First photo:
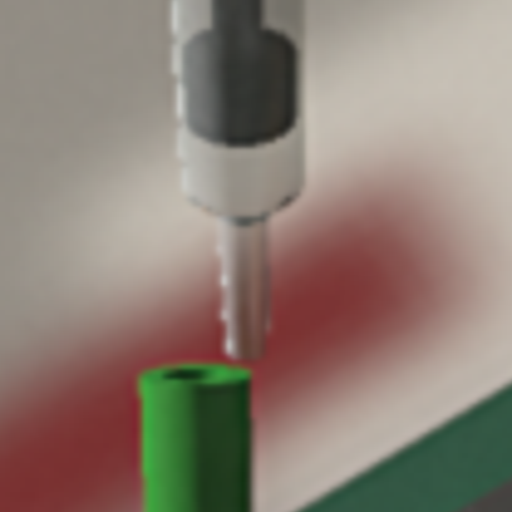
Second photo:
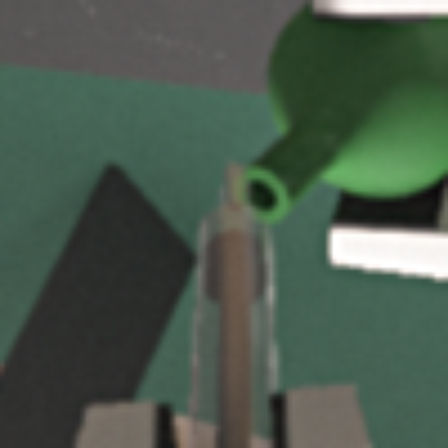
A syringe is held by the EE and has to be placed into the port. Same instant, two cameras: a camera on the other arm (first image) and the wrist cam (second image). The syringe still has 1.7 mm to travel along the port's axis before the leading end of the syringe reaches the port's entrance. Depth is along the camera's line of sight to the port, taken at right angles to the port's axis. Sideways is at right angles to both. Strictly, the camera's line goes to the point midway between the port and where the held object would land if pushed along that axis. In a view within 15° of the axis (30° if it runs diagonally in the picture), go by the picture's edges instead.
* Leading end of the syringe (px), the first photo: (247, 349)
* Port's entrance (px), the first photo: (196, 374)
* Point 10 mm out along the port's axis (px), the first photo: (193, 266)
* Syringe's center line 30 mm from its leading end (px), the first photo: (239, 67)
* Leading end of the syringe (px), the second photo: (235, 172)
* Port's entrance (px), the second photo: (261, 195)
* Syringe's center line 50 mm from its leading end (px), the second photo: (234, 361)
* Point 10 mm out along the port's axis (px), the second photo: (229, 226)
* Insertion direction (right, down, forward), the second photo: [0.50, -0.42, 0.76]
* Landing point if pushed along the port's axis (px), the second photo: (241, 167)
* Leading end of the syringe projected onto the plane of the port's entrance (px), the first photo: (247, 367)
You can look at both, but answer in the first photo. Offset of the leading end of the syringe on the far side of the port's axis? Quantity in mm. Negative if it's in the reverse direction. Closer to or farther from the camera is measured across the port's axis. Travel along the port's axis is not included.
3
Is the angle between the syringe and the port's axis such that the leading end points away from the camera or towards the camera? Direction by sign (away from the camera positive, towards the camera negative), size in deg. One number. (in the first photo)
31
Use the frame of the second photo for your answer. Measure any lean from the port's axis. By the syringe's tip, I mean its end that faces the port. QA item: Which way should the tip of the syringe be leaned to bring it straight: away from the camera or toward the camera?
The tip should be leaned 24° toward the camera.
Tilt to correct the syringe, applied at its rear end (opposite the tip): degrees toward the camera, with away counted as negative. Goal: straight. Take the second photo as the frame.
-24°
